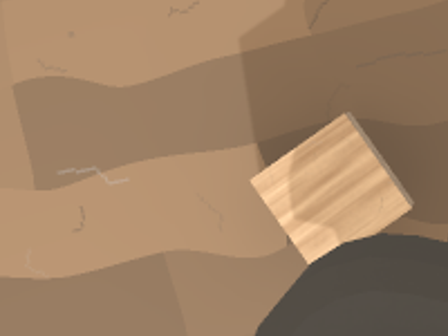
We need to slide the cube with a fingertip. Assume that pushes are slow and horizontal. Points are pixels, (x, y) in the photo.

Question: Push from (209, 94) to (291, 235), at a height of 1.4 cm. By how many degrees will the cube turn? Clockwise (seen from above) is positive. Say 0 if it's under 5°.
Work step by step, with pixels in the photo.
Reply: In the photo, it goes mostly down.
The center of mass is at (333, 191).
The push's line passes left of the center of mass.
Pushing down, left of the center of mass, turns it counterclockwise.
Answer: -54
